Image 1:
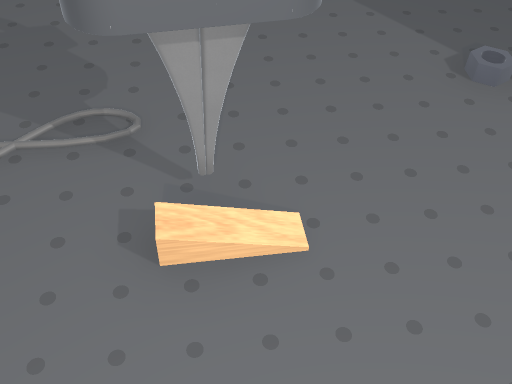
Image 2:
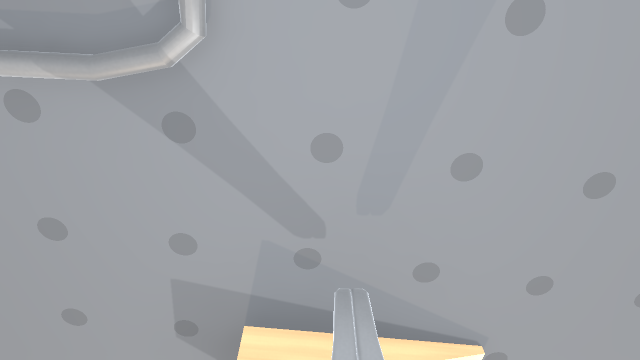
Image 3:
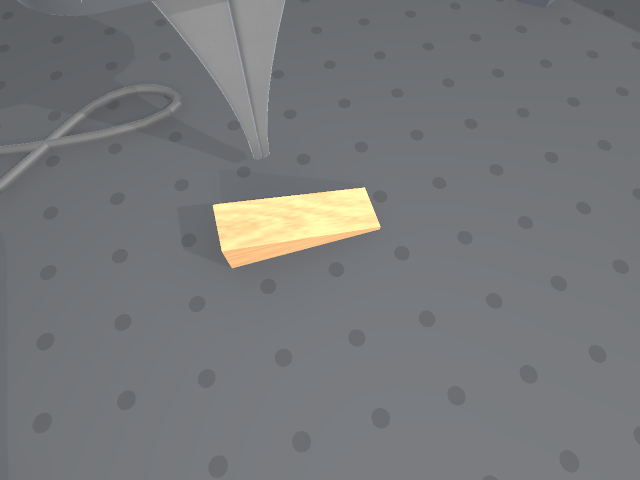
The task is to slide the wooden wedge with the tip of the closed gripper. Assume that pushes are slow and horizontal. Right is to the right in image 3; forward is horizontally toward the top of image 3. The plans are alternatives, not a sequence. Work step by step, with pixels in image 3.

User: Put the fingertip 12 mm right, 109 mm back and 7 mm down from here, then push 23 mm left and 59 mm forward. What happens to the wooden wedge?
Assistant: Center of mass: (281, 225)
Path: (273, 348) to (237, 237)
Looking along the push, its line passes 25 mm left of the center of mass.
Pushing on the left turns it clockwise.
Answer: It slides, and turns clockwise by about 20° (seen from above).

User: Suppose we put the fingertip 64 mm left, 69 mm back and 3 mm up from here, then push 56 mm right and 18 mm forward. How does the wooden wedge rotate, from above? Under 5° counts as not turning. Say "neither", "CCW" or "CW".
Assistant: Center of mass: (281, 225)
Path: (122, 262) to (237, 230)
The line of the push goes through the center of mass.
That leaves almost no lever to turn it.
Answer: neither

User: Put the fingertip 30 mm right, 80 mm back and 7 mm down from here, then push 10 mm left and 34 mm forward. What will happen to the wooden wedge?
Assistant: Center of mass: (281, 225)
Path: (310, 291) to (293, 231)
Looking along the push, its line passes 6 mm right of the center of mass.
Pushing on the right turns it counterclockwise.
Answer: It slides, and turns counterclockwise by about 10° (seen from above).

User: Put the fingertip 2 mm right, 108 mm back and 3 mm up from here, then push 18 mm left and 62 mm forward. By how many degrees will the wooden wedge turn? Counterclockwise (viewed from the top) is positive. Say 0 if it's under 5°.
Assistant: Center of mass: (281, 225)
Path: (248, 344) to (223, 224)
Looking along the push, its line passes 29 mm left of the center of mass.
Pushing on the left turns it clockwise.
Answer: -24

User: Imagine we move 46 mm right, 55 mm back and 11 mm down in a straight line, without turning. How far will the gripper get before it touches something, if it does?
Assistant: Path of the gripper's tip: (261, 155) to (341, 250)
Height above the table: 12 mm to 1 mm
After 33 mm, a finger hits the wooden wedge at (290, 196).
Answer: About 33 mm

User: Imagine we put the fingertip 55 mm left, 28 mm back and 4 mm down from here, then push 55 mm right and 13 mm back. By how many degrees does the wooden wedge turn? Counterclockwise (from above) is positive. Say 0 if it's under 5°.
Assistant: Center of mass: (281, 225)
Path: (161, 199) to (256, 219)
Looking along the push, its line passes 1 mm left of the center of mass.
The fingertip meets that side 61° from head-on, so it slides along it, and the force ends up right of the center of mass.
That turns it counterclockwise.
Answer: 10

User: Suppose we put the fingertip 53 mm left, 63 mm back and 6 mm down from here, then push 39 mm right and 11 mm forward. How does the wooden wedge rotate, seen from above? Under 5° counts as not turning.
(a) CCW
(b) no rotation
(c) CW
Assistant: Center of mass: (281, 225)
Path: (154, 258) to (230, 239)
The line of the push goes through the center of mass.
That leaves almost no lever to turn it.
Answer: b
